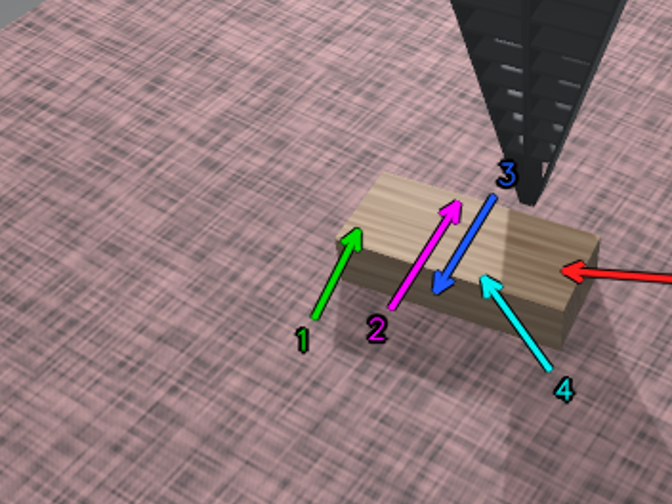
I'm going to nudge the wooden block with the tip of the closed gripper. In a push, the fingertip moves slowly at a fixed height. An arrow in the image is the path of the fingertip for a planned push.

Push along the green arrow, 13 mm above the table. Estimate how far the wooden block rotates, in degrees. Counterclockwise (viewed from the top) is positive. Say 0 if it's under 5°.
-20
